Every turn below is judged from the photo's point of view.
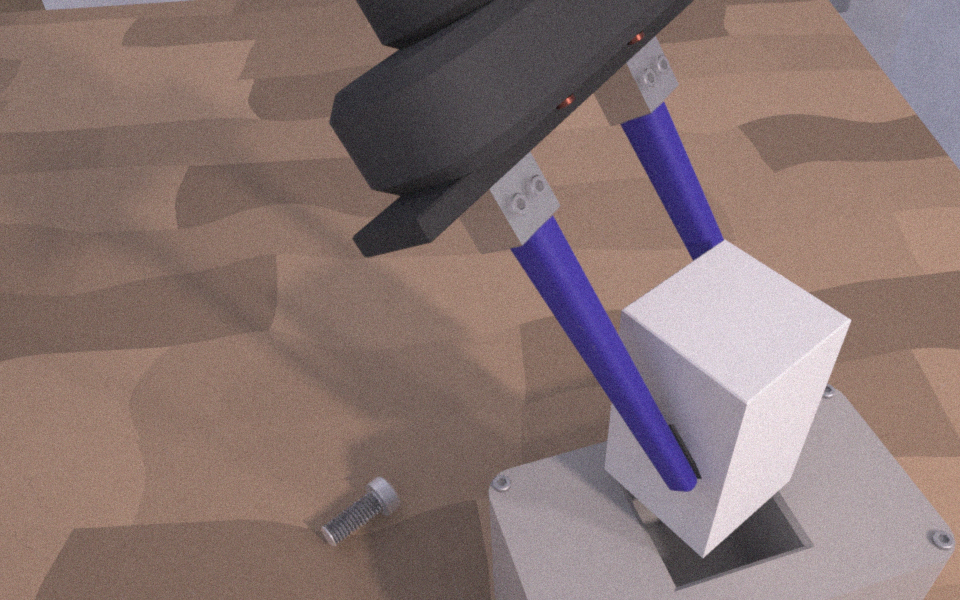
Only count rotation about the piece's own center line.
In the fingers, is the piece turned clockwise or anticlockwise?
Clockwise
